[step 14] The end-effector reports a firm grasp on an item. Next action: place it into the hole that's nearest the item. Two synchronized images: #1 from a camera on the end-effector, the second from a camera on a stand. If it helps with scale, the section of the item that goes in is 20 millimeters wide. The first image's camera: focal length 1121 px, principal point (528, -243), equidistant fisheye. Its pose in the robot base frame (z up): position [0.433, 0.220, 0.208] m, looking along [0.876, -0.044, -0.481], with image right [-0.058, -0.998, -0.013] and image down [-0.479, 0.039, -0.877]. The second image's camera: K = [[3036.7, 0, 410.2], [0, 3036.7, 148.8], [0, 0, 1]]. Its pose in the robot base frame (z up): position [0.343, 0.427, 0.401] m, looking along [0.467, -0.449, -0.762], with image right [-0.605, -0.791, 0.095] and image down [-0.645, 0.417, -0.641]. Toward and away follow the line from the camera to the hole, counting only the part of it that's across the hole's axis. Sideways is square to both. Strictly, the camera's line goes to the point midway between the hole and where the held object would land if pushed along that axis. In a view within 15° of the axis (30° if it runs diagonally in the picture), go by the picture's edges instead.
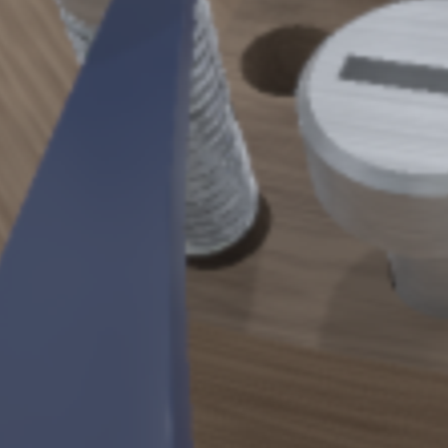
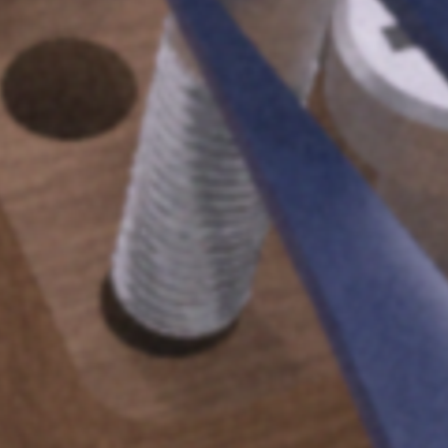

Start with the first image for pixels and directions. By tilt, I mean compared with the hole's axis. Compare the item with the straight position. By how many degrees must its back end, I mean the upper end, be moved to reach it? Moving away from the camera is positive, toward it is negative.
+7°
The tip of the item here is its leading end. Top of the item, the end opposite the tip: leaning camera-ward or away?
Camera-ward
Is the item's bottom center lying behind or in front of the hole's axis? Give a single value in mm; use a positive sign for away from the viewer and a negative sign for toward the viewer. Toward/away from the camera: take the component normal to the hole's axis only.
-2
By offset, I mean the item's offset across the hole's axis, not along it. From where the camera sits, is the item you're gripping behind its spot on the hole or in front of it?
In front
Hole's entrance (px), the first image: (213, 222)
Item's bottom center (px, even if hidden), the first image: (201, 206)
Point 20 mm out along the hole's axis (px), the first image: (188, 146)
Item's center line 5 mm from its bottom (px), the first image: (195, 190)
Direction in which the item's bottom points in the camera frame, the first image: [-0.03, 0.81, 0.58]
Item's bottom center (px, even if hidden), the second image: (180, 279)
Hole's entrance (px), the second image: (171, 299)
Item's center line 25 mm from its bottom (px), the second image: (206, 178)
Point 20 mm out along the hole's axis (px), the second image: (176, 212)
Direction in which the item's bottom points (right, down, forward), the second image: [-0.20, 0.57, 0.79]
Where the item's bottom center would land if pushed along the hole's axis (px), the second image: (179, 311)
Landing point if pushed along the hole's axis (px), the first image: (209, 232)
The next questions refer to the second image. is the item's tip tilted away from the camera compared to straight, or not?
yes
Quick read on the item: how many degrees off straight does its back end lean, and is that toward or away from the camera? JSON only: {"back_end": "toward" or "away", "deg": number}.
{"back_end": "toward", "deg": 4}
